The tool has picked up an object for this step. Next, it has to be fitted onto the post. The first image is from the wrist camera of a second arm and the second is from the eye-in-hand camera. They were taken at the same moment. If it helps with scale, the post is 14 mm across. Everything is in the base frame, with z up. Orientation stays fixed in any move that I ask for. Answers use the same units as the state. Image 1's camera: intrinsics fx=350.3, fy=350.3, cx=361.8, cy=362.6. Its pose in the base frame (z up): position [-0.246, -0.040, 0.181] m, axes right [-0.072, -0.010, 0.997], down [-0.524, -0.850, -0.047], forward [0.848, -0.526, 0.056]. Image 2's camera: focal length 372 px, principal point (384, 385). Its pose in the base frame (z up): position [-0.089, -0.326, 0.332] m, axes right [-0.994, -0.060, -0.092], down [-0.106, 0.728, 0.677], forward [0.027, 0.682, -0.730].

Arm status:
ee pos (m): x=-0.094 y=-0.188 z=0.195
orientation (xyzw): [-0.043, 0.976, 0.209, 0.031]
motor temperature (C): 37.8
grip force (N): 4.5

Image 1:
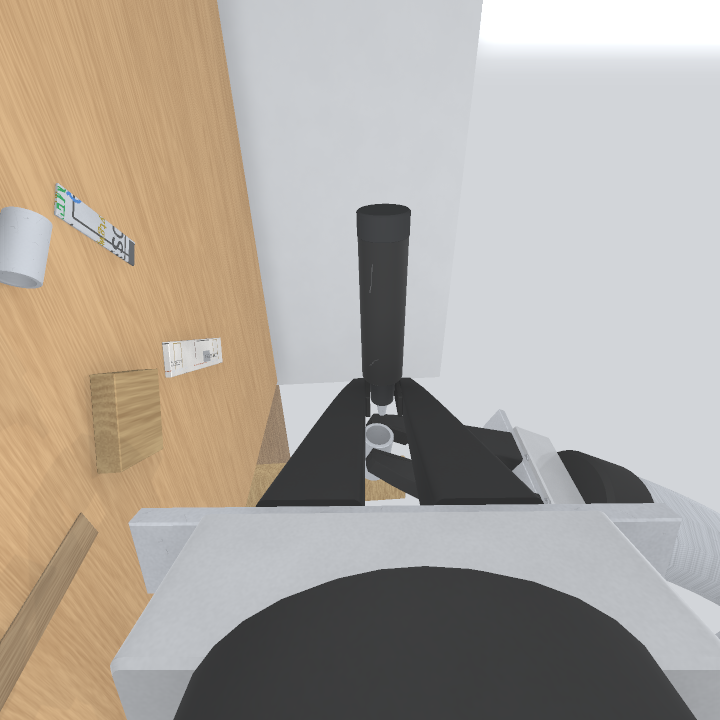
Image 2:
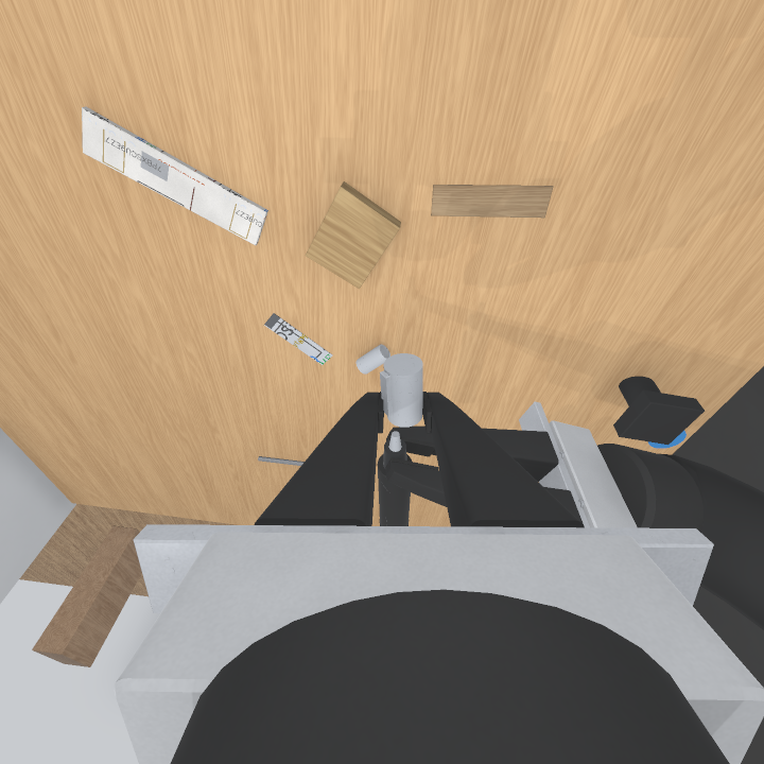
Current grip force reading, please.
4.5 N
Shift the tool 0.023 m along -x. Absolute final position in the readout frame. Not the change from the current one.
x=-0.117 y=-0.188 z=0.195
